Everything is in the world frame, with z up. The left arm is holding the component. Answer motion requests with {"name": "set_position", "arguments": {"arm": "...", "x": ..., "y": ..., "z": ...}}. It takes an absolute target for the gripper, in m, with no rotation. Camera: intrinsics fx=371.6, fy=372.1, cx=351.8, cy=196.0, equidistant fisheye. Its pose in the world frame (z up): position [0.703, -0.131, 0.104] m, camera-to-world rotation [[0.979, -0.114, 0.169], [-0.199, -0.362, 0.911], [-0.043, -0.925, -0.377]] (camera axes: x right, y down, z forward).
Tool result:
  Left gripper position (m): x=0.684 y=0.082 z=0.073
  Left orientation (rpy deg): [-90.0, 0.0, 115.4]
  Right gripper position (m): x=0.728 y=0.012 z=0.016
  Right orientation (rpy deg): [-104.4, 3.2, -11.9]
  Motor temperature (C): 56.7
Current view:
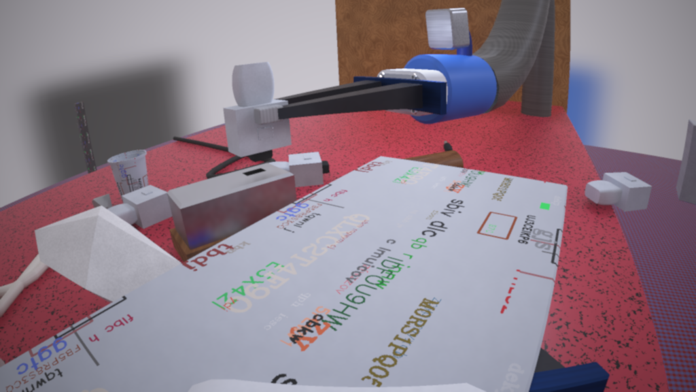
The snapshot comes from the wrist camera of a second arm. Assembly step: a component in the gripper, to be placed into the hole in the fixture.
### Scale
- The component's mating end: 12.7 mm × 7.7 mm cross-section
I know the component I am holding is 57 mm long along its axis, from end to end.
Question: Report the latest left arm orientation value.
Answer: [-90.0, 0.0, 115.4]
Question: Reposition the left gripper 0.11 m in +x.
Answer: {"name": "set_position", "arguments": {"arm": "left", "x": 0.794, "y": 0.082, "z": 0.073}}
